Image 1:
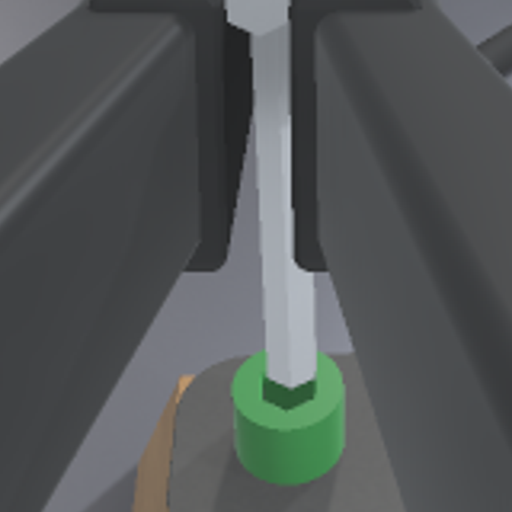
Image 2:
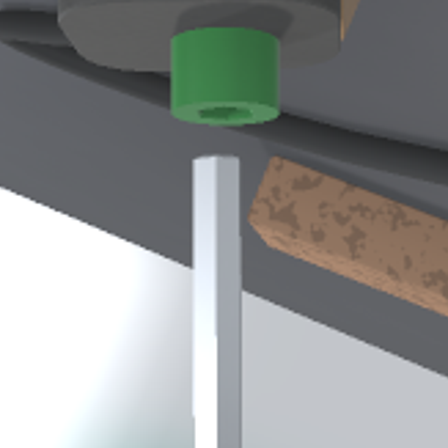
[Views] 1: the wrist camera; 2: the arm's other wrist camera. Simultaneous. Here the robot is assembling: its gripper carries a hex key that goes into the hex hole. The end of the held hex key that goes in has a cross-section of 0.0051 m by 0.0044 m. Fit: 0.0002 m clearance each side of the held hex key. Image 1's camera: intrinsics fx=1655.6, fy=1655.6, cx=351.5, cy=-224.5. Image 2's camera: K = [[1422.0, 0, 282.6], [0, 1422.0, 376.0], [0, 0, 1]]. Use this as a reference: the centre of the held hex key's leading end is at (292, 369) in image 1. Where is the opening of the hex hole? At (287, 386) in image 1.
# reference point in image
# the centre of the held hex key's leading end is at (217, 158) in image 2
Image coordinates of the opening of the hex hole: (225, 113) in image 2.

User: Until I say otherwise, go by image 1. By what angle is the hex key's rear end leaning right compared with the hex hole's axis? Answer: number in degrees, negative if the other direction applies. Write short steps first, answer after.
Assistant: Tip at (292, 369)
30 mm back along its center line: (282, 109)
If it were straight, that would be at (282, 107)
The difference has a component of 0.4 px left
At about 11.76 px/mm, that's 0.4 / 11.76 = 0.0 mm
Its rear end leans asin(0.0 / 30) = 0° that way
Answer: 0
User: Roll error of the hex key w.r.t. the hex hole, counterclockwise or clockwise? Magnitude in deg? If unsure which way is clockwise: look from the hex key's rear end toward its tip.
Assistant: 1° clockwise
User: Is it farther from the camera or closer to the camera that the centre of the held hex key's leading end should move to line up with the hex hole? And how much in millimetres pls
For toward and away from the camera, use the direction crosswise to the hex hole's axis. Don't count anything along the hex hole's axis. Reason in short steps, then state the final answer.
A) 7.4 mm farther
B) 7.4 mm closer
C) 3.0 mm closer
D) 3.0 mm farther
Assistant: Image 1: tip at (292, 369), hex hole at (287, 386)
Image 2: tip at (217, 158), hex hole at (225, 113)
Let g be the gap along the axis, d the offset away from image 1's camera, and s the offset to the right in image 1
s ≈ 0.5 mm
In image 1 it looks 1.4 mm out along the axis: 0.7 g + 0.72 d = 1.4
In image 2 it looks 4.3 mm out along the axis: 0.98 g + 0.22 d + 0.03 s = 4.3
Solving: g = 5.0 mm, d = -3.0 mm
Answer: D
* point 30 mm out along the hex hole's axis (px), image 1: (277, 134)
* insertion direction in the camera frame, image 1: [0.01, 0.90, 0.43]
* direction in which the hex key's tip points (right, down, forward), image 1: [0.01, 0.90, 0.44]
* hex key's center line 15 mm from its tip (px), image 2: (217, 312)
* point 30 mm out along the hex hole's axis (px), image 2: (227, 415)
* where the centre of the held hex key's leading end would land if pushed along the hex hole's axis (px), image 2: (216, 107)
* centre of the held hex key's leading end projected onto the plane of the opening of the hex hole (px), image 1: (293, 409)
